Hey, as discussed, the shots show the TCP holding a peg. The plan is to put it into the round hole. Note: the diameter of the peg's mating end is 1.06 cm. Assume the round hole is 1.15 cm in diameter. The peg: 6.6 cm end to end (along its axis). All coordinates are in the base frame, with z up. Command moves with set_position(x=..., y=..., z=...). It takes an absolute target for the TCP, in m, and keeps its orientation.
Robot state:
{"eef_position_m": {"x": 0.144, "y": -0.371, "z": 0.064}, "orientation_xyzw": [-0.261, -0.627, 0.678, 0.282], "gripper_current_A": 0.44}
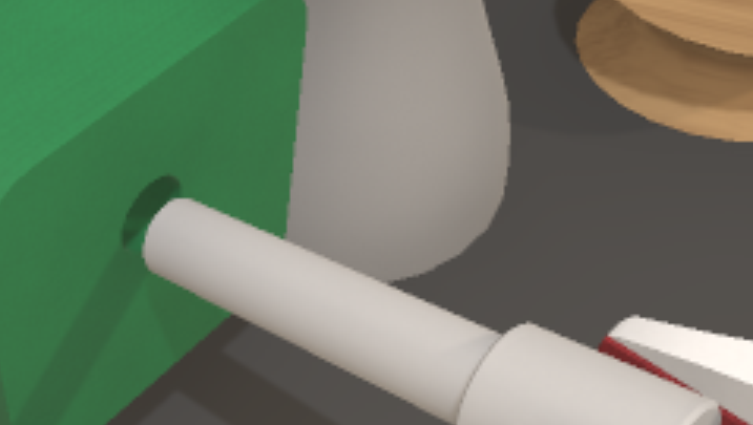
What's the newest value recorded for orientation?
[-0.261, -0.627, 0.678, 0.282]

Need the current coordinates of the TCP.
{"x": 0.144, "y": -0.371, "z": 0.064}
